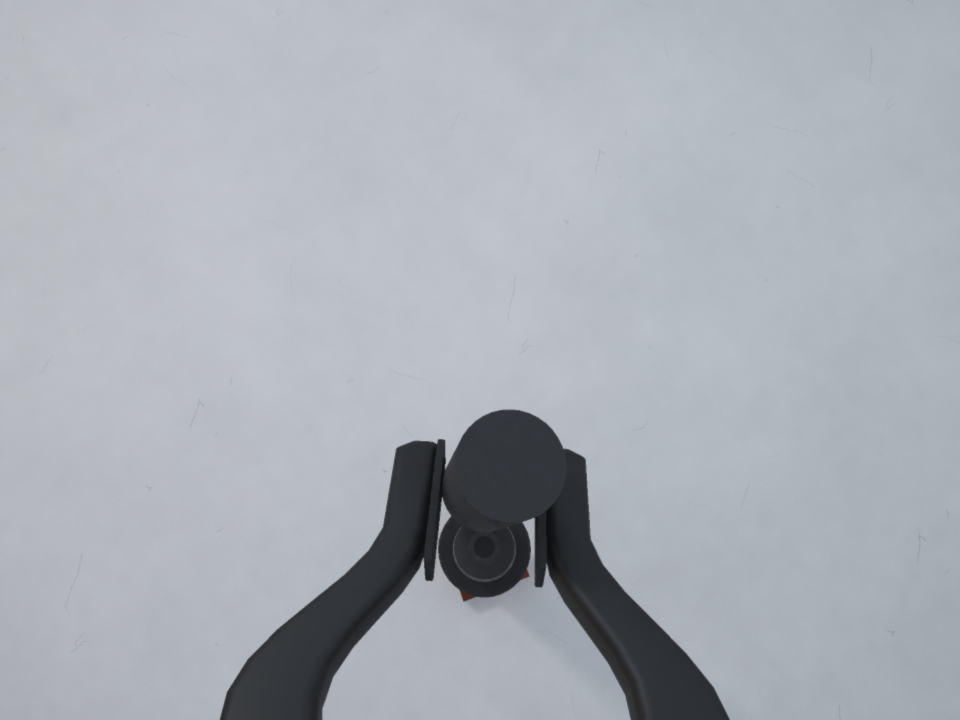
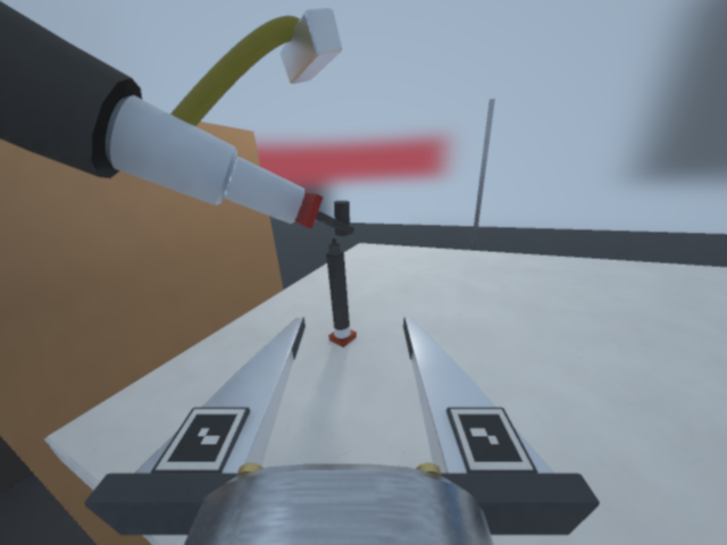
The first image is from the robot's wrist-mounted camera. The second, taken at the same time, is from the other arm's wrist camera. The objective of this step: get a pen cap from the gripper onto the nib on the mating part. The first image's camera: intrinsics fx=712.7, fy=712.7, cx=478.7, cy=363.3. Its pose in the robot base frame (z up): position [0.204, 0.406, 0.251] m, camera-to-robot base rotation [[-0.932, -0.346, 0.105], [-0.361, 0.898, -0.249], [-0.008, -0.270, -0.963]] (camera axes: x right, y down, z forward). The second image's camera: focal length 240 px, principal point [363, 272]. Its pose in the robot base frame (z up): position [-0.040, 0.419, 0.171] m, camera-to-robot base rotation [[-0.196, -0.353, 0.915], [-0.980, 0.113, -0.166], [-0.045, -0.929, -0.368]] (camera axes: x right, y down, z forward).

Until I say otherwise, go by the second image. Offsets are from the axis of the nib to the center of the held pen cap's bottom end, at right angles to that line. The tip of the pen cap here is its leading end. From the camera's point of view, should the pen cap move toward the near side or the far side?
Toward the near side.

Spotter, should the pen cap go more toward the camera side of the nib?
Yes
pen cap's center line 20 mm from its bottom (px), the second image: [342, 214]
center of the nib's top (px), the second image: [333, 239]
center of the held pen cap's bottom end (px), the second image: [342, 233]
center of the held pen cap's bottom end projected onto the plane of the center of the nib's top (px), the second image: [342, 237]
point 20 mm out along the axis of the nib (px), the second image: [332, 219]
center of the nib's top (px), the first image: [484, 546]
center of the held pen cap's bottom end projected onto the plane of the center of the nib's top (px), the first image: [484, 489]
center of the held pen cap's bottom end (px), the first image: [484, 487]

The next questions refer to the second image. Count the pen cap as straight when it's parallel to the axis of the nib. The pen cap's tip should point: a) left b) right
b

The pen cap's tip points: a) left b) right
a
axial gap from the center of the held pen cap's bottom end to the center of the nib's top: 4 mm

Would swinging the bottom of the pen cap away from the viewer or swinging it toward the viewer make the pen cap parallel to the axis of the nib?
toward
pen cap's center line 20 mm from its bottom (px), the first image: [498, 475]
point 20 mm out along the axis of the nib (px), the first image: [484, 544]
